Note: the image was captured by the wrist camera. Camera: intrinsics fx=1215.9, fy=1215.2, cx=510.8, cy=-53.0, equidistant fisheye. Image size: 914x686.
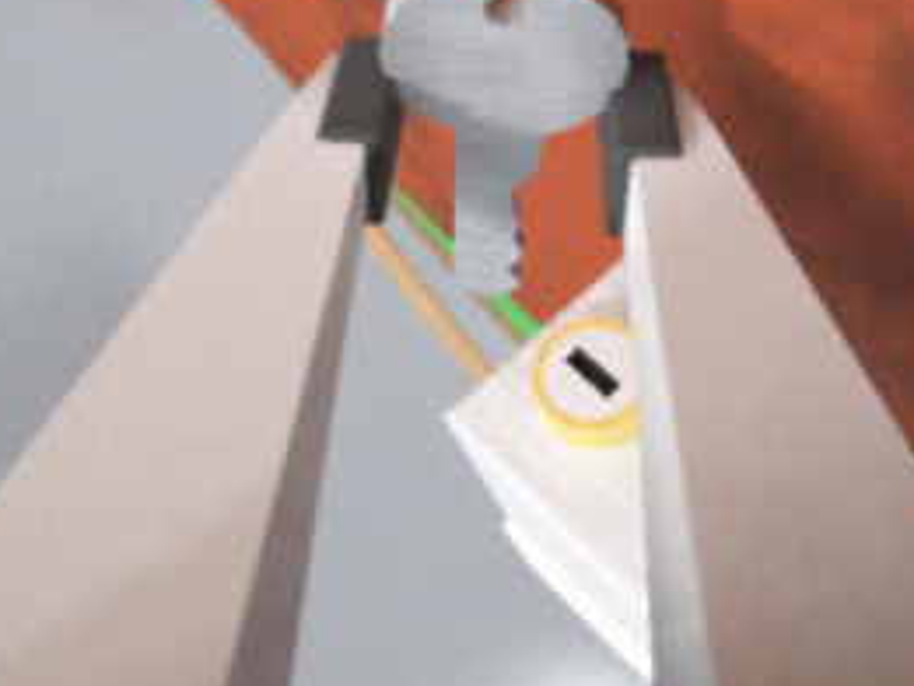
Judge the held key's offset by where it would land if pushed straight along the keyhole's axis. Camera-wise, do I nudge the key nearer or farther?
farther
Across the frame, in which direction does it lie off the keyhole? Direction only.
left
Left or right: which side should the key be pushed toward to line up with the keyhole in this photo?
right
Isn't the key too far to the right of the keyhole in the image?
No
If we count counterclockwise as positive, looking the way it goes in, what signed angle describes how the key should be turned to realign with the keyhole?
-47°
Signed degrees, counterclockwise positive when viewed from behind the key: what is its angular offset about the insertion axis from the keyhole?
+47
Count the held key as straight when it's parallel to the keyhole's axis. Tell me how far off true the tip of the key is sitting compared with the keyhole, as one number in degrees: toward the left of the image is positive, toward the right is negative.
13°
